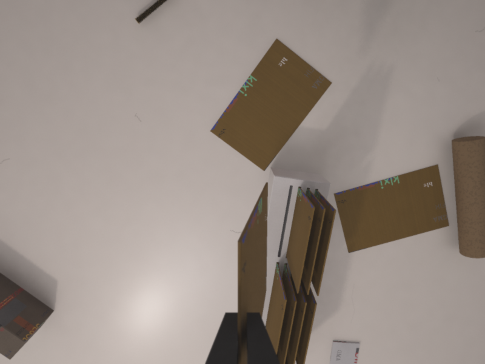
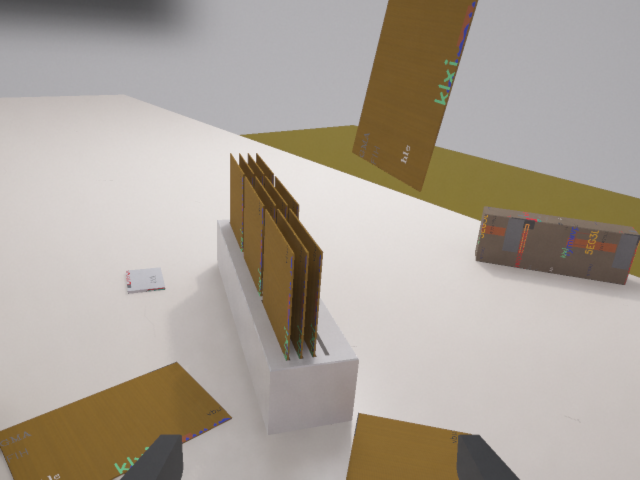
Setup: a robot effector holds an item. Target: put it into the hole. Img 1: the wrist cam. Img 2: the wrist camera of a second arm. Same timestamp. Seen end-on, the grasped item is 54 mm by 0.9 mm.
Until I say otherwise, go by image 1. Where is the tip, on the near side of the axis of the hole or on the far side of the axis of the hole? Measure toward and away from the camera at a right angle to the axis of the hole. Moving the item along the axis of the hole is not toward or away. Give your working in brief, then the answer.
Image 1: tip at [266, 237], hole at [285, 222]
Image 2: tip at [382, 170], hole at [310, 323]
Let g be the gap along the axis, d the offset away from image 1's camera, and s the offset to the right in image 1
s ≈ -12.9 mm
In image 1 it looks 3.9 mm out along the axis: 0.33 g + 0.94 d + 0.07 s = 3.9
In image 2 it looks 65.8 mm out along the axis: 0.85 g + 0.38 d - 0.36 s = 65.8
Solving: g = 82.6 mm, d = -23.9 mm
So: near side

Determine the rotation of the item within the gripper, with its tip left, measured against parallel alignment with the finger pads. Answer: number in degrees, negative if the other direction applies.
-8

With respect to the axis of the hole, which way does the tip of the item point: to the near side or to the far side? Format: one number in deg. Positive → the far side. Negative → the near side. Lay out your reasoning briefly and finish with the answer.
Tip at [266, 237]
50 mm back along its center line: [255, 283]
If it were straight, that would be at [275, 290]
The difference has a component of 11.4 px to the near side
At about 2.71 px/mm, that's 11.4 / 2.71 = 4.2 mm
Its rear end leans asin(4.2 / 50) = 5° that way, so its tip points to the far side
So: +5

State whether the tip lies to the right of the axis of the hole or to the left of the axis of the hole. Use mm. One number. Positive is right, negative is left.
-12.9

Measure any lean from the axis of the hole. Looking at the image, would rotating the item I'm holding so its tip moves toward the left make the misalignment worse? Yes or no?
No

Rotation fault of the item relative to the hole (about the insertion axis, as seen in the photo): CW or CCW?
CCW

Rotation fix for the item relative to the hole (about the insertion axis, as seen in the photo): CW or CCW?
CW
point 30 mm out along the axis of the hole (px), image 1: [290, 236]
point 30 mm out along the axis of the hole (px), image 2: [314, 269]
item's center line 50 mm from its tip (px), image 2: [415, 46]
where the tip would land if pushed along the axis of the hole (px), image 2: [363, 336]
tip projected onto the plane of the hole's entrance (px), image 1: [258, 196]
